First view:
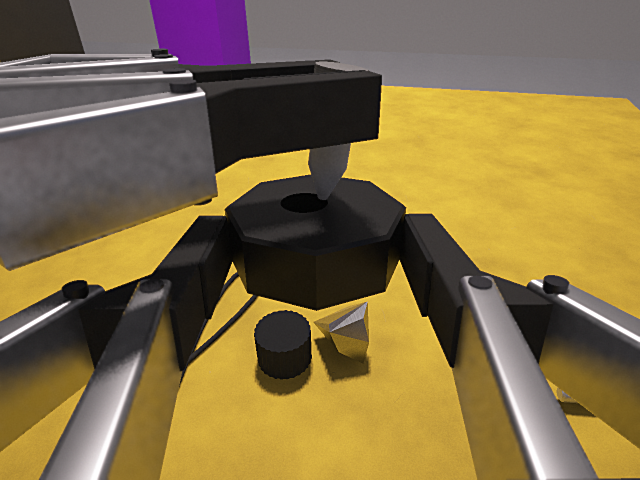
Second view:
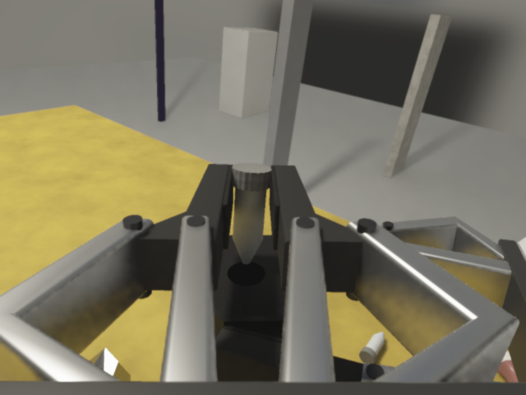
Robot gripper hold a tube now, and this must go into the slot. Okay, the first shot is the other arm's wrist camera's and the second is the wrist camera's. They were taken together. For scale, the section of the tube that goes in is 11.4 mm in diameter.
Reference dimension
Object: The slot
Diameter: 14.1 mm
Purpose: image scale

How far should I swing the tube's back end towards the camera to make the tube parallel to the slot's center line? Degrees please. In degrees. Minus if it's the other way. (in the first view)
0
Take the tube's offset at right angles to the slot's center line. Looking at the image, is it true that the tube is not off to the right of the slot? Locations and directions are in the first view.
No
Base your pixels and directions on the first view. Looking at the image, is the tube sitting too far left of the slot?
No
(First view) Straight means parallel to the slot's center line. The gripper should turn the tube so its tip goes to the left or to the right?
So the tip goes to the right.
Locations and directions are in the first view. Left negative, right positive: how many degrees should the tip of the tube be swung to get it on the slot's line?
8°
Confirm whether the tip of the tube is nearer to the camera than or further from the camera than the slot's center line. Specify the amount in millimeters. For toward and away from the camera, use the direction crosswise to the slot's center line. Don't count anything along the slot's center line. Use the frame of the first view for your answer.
Further, 2.3 mm
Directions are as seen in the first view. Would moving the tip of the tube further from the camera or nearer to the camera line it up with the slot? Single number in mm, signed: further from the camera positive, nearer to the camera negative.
-2.3
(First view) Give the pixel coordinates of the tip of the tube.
(322, 197)
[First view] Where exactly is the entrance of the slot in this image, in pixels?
(304, 202)
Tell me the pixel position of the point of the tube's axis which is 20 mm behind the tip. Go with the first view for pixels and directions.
(332, 132)
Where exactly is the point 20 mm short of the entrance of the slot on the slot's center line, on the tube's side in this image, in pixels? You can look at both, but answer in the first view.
(302, 136)
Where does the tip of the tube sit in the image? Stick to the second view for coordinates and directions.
(246, 262)
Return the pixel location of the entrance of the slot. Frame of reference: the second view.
(246, 273)
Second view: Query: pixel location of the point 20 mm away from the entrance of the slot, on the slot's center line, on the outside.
(246, 226)
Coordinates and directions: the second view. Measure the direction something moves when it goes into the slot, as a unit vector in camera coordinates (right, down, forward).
[-0.03, 0.90, 0.43]
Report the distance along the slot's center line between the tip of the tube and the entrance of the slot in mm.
0.3 mm
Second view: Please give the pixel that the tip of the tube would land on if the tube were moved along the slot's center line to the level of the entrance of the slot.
(246, 263)
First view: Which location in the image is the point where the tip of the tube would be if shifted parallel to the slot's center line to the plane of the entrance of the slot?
(322, 198)
